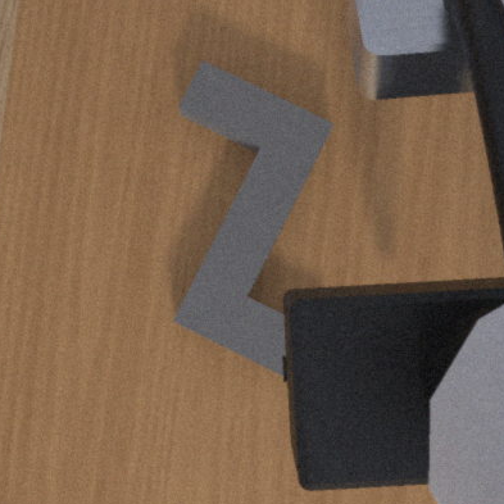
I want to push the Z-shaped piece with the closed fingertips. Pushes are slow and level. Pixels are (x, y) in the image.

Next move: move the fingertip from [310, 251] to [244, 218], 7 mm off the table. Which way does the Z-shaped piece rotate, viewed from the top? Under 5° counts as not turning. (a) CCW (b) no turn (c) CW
b
